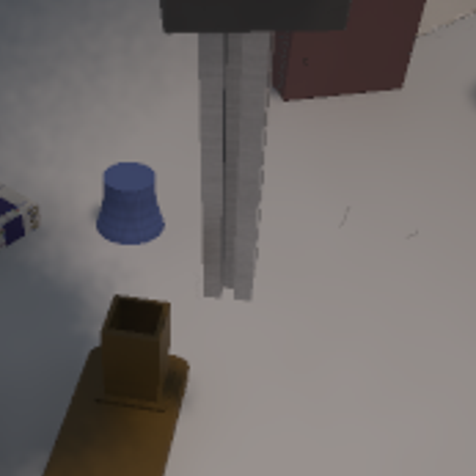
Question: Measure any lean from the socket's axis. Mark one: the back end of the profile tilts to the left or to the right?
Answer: left
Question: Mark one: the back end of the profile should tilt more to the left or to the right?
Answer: right
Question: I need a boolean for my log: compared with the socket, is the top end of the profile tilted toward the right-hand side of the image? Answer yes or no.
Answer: no
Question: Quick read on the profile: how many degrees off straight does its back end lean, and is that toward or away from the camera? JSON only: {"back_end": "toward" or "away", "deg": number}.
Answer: {"back_end": "toward", "deg": 11}
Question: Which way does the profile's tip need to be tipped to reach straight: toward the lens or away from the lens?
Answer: Toward the lens, by 11°.
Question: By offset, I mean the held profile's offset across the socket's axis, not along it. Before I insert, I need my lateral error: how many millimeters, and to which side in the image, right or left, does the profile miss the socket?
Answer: 20.8 mm, right
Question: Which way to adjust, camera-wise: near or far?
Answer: Far.
